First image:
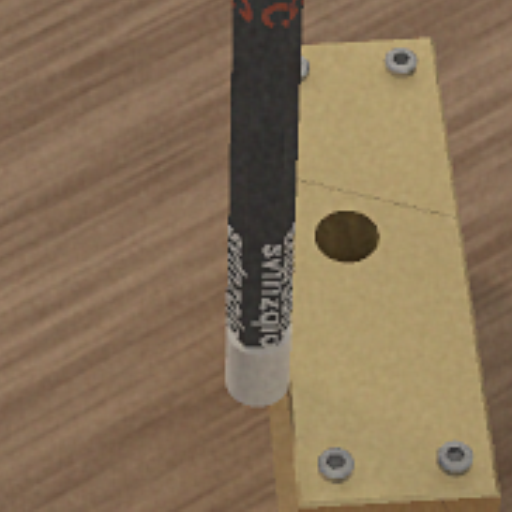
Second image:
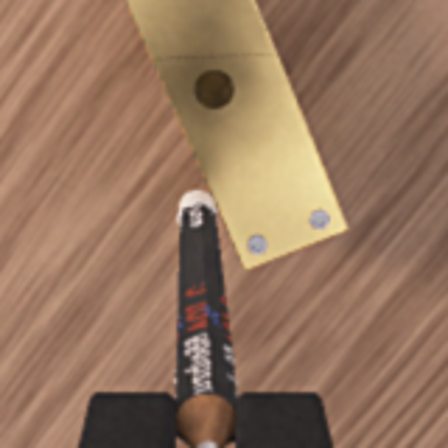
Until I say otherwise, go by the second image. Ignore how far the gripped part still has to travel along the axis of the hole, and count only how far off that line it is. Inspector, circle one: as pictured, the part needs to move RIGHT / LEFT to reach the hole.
Right

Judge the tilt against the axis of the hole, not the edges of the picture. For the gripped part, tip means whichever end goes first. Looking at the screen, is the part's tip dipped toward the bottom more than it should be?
Yes

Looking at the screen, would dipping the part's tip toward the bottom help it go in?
No

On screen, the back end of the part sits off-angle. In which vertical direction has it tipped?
Up

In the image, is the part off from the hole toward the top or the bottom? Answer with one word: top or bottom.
bottom

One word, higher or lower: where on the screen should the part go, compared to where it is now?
higher

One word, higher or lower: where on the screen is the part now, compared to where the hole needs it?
lower
